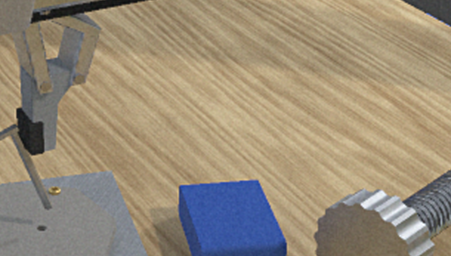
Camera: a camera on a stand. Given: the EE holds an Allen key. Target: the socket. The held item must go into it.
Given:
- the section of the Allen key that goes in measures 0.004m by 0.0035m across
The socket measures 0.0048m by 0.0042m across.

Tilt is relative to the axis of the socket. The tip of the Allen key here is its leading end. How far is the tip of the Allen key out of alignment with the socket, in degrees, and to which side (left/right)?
18 degrees, right
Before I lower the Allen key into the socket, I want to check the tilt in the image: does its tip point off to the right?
Yes
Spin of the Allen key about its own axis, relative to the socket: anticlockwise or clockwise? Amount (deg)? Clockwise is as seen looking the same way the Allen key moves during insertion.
Unclear from this view: probably between 26° clockwise and 43° anticlockwise. I'd look again from closer, or from another side.
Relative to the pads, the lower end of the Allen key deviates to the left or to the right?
right
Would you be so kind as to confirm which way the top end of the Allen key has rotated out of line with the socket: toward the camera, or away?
Toward
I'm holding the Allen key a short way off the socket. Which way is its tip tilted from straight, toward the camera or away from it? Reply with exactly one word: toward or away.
away
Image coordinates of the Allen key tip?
(49, 207)
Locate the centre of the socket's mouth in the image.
(41, 228)
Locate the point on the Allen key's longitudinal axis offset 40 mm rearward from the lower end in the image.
(16, 137)
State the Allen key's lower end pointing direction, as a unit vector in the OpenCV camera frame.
[0.35, 0.76, 0.54]
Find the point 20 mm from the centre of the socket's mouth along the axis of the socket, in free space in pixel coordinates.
(40, 190)
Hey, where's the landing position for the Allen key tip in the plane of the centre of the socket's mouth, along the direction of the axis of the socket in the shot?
(49, 226)
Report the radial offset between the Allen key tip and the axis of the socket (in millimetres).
3.8 mm
